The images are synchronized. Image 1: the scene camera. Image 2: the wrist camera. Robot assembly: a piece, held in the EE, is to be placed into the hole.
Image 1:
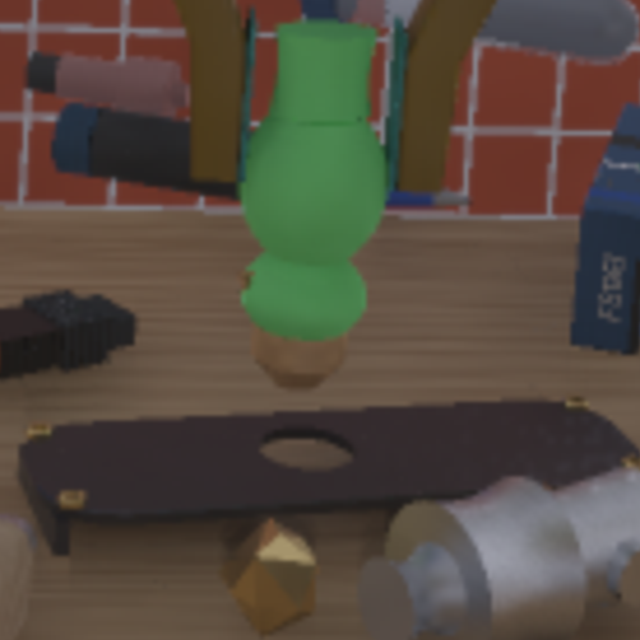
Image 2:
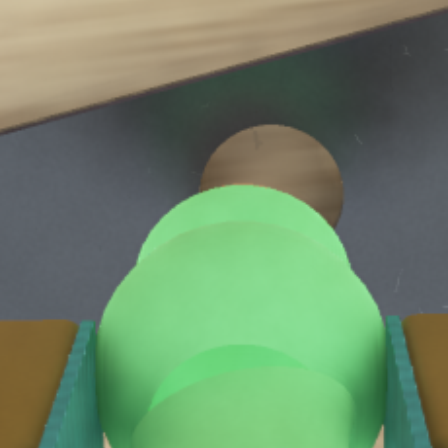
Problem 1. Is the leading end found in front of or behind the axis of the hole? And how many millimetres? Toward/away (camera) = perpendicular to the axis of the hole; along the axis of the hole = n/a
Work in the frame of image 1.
In front, 2.6 mm
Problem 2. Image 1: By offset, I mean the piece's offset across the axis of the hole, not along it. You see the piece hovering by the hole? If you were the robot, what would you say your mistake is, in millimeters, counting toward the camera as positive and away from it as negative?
+2.6 mm
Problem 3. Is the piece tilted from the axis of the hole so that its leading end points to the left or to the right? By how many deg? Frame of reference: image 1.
Left, 1°
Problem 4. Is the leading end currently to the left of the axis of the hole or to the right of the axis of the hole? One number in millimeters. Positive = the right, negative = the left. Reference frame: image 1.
-3.5
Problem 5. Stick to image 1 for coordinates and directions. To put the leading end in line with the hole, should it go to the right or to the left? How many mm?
Right, 3.5 mm
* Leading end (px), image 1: [295, 381]
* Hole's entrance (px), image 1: [307, 447]
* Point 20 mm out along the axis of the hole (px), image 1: [314, 353]
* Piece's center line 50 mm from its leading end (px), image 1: [317, 141]
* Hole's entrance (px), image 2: [271, 196]
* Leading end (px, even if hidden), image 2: [243, 245]
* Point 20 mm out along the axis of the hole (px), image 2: [272, 240]
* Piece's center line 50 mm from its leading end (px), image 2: [242, 405]
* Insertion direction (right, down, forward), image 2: [-0.03, -0.42, 0.91]
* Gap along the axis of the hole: 14.8 mm
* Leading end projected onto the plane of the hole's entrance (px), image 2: [245, 212]
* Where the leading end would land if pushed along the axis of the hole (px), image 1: [289, 451]
